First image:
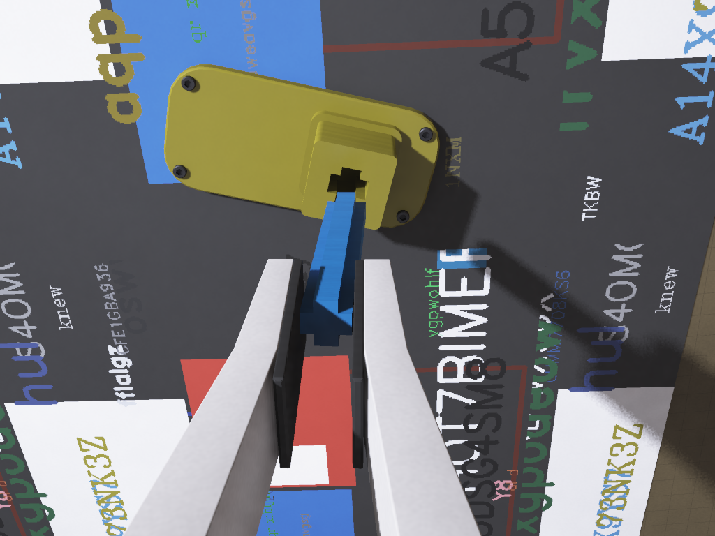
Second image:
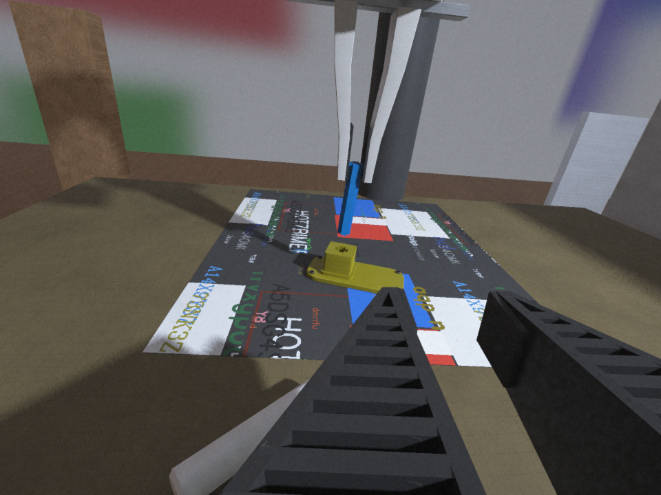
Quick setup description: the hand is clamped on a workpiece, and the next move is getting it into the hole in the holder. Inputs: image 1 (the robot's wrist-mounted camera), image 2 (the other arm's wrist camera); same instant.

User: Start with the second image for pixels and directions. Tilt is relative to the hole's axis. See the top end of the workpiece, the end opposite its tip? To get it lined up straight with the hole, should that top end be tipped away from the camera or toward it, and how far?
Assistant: Away from the camera, 3 degrees.

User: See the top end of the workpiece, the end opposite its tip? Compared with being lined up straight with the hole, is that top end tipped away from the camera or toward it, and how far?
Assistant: Toward the camera, 3 degrees.

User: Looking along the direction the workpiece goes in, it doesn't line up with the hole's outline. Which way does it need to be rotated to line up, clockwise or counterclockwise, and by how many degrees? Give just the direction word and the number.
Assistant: clockwise 12

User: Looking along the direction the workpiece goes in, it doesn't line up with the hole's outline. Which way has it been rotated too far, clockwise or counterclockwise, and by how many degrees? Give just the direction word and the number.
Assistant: counterclockwise 12

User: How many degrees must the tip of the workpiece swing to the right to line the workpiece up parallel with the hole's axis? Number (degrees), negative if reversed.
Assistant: 3

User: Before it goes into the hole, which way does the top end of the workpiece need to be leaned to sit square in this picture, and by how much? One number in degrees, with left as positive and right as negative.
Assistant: 3°
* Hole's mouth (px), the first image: [348, 186]
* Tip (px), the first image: [346, 210]
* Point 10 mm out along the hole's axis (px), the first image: [347, 202]
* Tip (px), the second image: [343, 232]
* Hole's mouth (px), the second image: [341, 249]
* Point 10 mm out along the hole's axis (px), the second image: [342, 238]
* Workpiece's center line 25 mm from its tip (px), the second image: [348, 203]
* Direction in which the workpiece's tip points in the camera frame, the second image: [-0.14, 0.86, 0.49]
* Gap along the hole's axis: 15 mm
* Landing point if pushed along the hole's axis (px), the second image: [341, 249]
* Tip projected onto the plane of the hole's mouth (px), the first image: [348, 186]
